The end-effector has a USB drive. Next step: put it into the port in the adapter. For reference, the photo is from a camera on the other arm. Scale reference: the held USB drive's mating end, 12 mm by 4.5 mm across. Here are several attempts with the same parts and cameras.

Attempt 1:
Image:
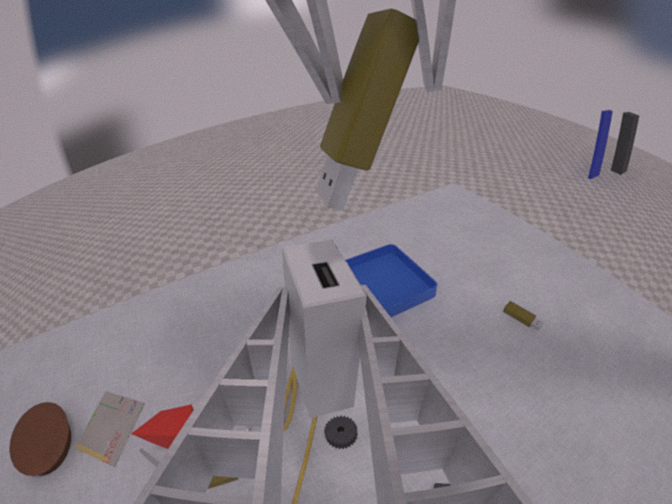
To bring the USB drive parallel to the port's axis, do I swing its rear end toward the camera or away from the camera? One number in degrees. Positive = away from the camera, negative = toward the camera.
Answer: -8
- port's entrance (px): (325, 274)
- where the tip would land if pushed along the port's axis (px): (327, 270)
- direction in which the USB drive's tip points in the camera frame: [-0.33, 0.85, 0.40]

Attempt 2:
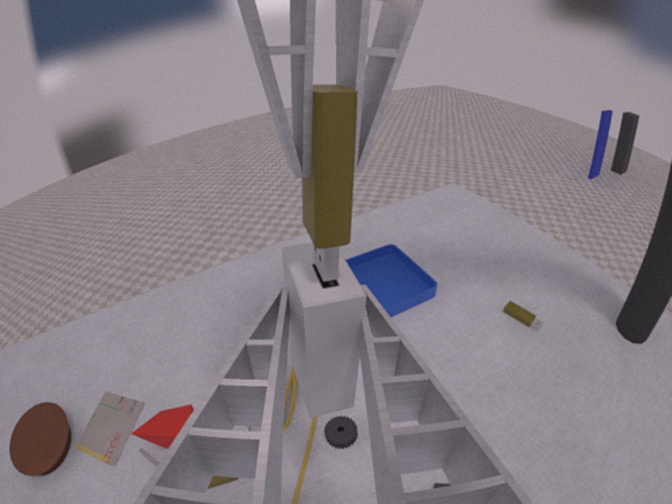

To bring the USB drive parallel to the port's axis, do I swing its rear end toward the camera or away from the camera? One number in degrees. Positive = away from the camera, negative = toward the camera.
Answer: 0
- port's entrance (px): (325, 274)
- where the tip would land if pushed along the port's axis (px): (325, 274)
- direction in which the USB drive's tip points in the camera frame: [-0.02, 0.84, 0.55]

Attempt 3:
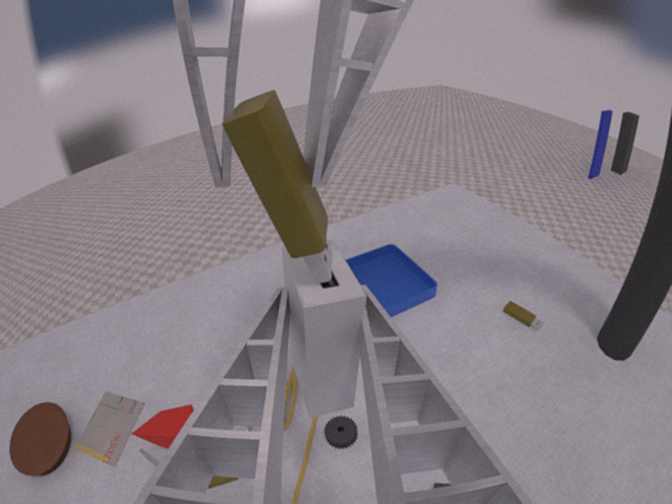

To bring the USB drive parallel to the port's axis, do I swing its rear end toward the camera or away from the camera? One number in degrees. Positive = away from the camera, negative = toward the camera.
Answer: 8
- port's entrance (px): (325, 274)
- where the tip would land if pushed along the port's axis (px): (324, 274)
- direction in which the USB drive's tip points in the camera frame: [0.31, 0.72, 0.63]

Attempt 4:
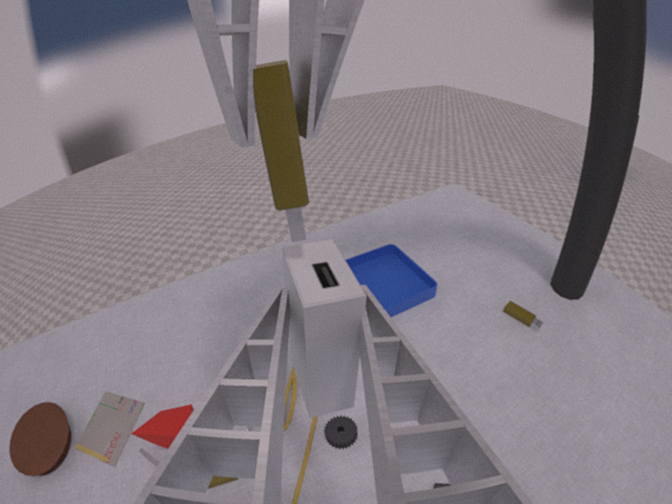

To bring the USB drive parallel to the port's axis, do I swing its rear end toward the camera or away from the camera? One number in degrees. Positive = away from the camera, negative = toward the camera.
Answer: 2
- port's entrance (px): (325, 274)
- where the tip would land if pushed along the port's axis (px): (298, 252)
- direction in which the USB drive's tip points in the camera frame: [0.10, 0.81, 0.58]
